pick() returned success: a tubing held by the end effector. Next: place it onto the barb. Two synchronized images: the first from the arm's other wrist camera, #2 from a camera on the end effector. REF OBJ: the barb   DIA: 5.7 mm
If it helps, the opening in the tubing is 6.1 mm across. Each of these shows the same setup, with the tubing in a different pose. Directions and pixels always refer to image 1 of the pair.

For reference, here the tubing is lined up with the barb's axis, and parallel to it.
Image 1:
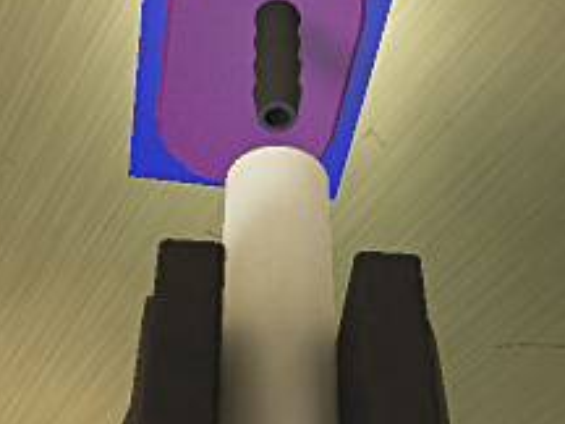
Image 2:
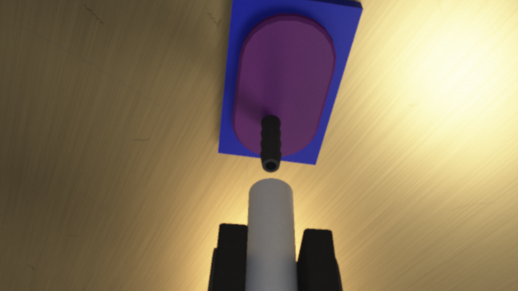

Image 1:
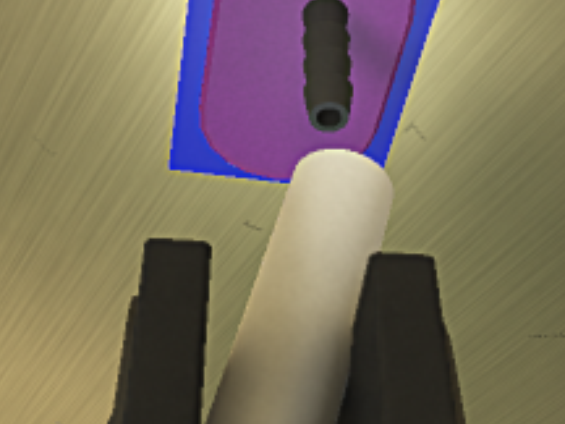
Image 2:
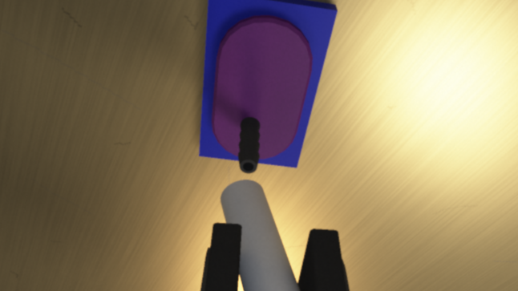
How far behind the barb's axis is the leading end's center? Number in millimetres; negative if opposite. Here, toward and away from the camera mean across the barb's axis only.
-0.2
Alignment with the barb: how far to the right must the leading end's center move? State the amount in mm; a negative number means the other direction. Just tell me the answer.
-1.2
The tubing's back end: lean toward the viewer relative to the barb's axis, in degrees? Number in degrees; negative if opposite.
1.7
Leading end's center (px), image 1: (343, 185)
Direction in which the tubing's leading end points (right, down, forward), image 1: [0.27, -0.71, 0.65]
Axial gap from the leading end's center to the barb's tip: 10.7 mm

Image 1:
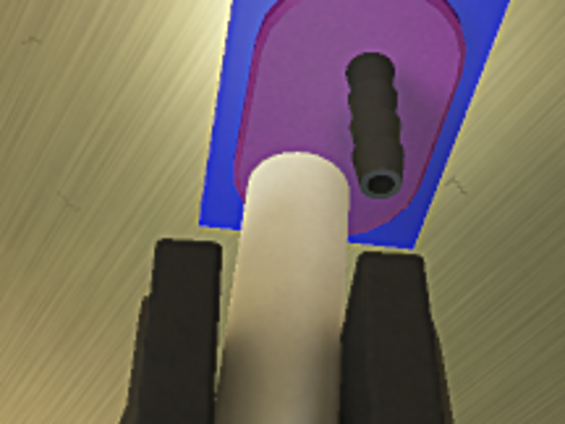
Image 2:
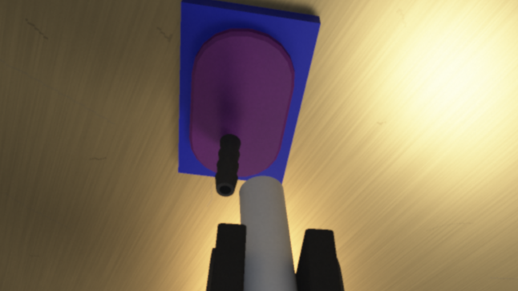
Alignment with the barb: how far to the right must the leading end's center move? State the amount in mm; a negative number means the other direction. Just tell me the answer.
8.5
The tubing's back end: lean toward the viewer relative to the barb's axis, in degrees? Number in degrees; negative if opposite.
3.5
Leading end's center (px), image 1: (298, 189)
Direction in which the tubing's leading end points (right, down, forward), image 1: [0.10, -0.69, 0.72]
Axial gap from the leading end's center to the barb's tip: 0.6 mm

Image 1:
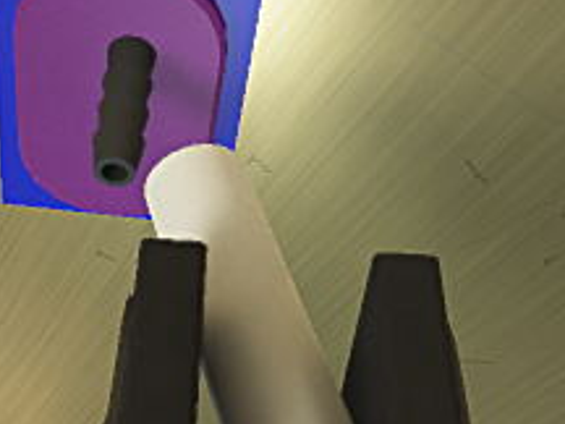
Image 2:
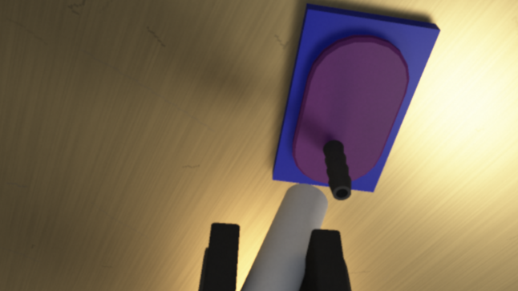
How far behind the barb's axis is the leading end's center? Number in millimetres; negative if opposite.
-2.1
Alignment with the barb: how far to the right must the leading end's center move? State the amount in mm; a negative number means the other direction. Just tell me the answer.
-8.2
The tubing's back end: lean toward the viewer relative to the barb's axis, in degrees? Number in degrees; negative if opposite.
3.6
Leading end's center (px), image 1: (194, 180)
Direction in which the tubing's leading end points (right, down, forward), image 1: [-0.29, -0.72, 0.63]
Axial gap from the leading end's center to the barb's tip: 1.7 mm

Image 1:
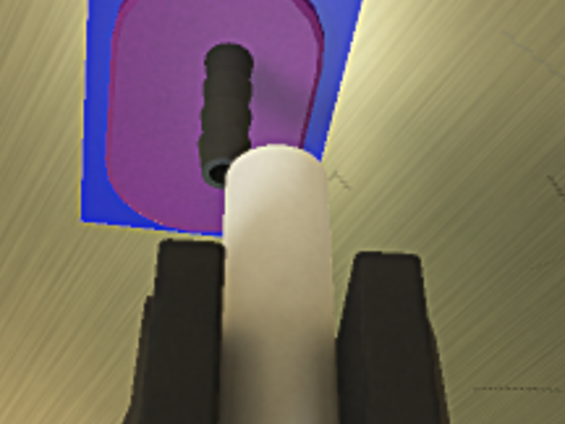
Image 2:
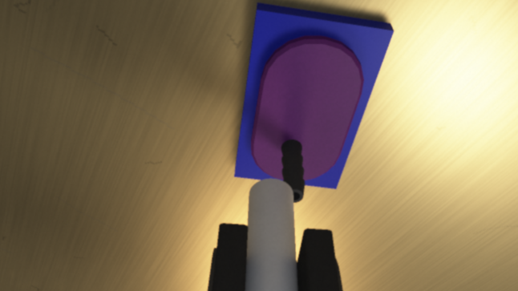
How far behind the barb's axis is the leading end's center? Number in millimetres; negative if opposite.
0.6
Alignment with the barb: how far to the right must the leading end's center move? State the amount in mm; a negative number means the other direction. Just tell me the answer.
-5.5
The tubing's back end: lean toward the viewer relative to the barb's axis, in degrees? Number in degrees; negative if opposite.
-0.5
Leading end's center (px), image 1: (276, 180)
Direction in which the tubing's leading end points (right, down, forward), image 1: [0.02, -0.73, 0.69]
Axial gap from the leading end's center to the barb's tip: 0.2 mm
